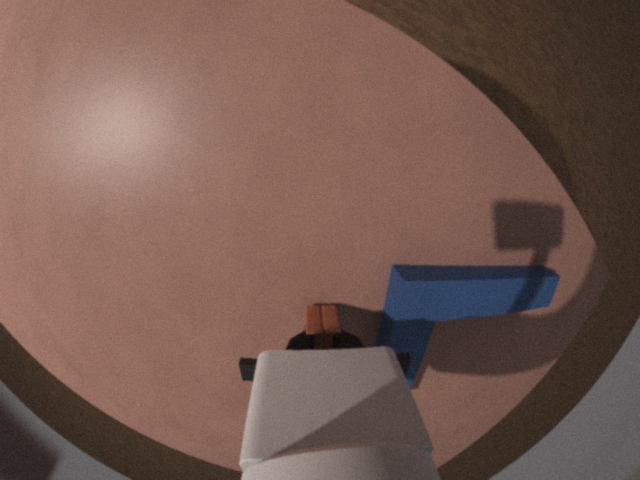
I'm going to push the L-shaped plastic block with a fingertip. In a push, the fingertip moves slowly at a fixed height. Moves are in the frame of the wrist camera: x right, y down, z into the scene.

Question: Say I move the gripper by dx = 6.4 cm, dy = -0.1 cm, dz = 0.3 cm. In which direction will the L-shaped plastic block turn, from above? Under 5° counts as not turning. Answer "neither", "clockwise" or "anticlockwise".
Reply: neither

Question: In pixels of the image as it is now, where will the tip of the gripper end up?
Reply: [412, 310]

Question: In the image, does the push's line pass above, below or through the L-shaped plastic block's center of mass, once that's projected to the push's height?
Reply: Through it
